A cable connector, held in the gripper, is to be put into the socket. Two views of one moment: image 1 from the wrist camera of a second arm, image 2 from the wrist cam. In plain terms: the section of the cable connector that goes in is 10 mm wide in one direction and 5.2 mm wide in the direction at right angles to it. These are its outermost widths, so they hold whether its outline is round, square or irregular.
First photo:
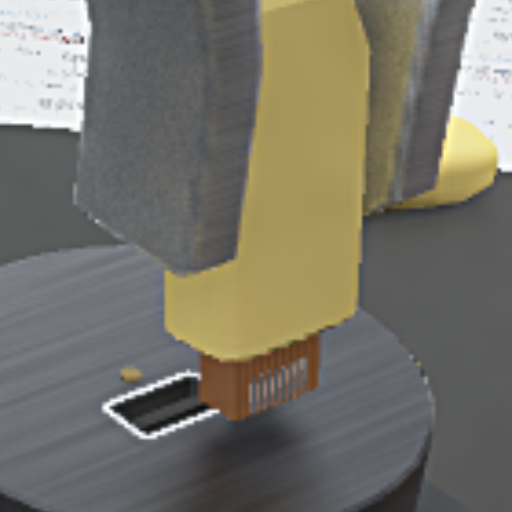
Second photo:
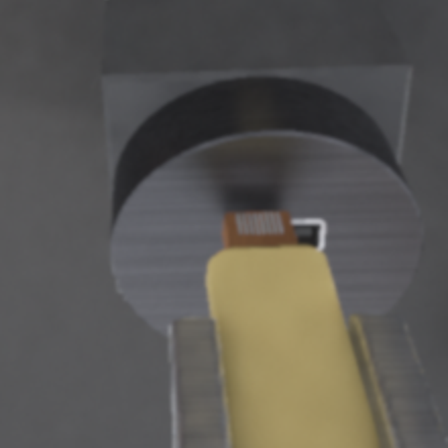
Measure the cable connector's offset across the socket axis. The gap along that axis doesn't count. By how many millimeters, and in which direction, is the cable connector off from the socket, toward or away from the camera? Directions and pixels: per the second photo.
6.7 mm toward the camera

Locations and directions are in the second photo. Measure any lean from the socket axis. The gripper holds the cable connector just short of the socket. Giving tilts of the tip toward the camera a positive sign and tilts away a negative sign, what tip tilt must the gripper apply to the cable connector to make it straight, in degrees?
-7.1°

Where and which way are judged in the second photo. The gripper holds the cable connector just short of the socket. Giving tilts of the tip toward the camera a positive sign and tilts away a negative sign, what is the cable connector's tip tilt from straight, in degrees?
+7.1°

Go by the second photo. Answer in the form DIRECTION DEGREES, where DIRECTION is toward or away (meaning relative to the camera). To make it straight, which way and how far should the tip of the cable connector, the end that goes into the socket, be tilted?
away 7.1

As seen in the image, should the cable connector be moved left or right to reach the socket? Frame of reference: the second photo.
Right

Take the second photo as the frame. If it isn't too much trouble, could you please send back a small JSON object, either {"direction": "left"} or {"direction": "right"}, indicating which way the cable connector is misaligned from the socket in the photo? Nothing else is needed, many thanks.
{"direction": "left"}

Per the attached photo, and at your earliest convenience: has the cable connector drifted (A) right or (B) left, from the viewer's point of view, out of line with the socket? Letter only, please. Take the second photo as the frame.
B
